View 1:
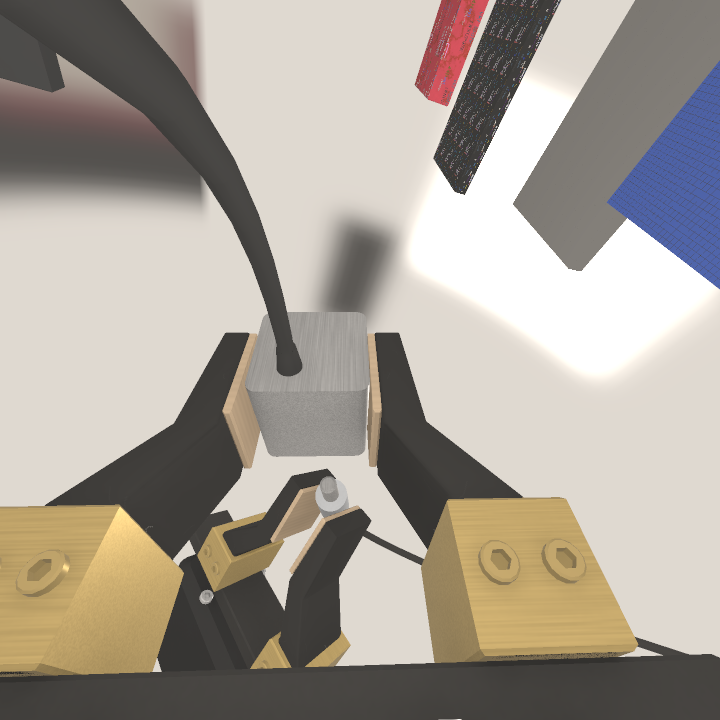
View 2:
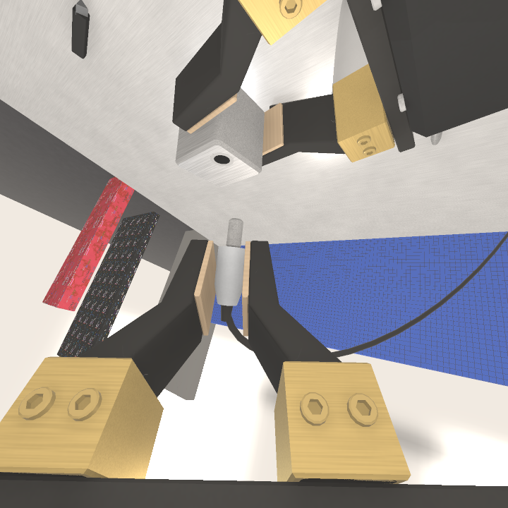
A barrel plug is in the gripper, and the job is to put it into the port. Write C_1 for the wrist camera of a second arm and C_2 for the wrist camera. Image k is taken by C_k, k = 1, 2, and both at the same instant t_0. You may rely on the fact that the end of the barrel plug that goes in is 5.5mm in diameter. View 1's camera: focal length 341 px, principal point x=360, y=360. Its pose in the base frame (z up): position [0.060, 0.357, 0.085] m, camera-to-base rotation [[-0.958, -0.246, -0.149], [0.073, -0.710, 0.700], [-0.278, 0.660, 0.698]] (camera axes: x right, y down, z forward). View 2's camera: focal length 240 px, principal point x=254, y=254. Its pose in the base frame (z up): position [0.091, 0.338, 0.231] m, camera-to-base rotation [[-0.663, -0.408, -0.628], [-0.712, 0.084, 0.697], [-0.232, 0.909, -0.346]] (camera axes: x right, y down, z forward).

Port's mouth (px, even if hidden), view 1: x=302, y=435
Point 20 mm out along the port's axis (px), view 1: x=308, y=469
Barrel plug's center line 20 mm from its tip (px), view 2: x=230, y=272
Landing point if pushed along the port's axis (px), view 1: x=324, y=447
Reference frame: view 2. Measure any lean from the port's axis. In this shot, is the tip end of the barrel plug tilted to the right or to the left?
It's tilted to the right.
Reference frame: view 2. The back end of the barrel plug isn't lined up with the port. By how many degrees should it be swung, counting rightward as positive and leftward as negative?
+2.1°
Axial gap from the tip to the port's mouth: 22.5 mm
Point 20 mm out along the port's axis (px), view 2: x=217, y=209
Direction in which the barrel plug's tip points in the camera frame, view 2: [0.10, -0.99, 0.07]
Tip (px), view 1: x=327, y=483
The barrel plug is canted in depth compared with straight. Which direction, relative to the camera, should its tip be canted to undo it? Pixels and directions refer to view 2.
Away from the camera
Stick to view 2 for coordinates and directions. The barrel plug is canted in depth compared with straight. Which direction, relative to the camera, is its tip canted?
Toward the camera
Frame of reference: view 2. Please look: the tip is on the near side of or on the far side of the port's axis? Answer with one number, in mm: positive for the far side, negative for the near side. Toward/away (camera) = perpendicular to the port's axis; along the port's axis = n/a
+1.6
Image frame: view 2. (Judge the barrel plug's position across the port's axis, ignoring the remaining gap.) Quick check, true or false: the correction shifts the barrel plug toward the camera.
True
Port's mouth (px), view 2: x=221, y=159
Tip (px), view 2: x=236, y=219
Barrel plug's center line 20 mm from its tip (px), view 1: x=333, y=502
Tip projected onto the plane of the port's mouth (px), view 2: x=240, y=164
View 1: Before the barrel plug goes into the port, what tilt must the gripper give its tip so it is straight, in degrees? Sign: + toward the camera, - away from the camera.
-5.3°
